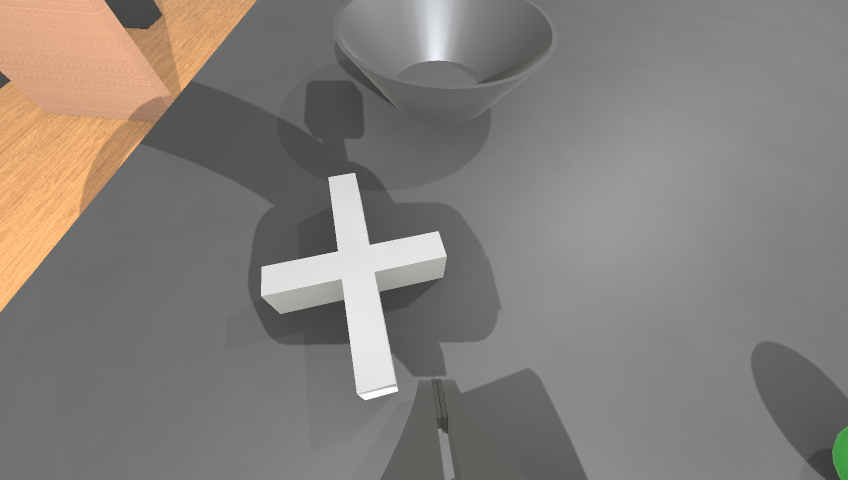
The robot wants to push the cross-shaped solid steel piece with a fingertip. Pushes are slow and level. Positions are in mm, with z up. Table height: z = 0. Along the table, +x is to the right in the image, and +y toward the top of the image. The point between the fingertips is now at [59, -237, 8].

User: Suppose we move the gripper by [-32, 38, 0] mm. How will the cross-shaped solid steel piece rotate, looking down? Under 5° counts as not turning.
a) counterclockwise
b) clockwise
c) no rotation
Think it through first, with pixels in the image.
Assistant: The push goes from [436, 385] to [372, 305].
In the image, it goes mostly up.
The center of mass is at [359, 272].
The push's line passes left of the center of mass.
Pushing up, left of the center of mass, turns it clockwise.
Answer: b
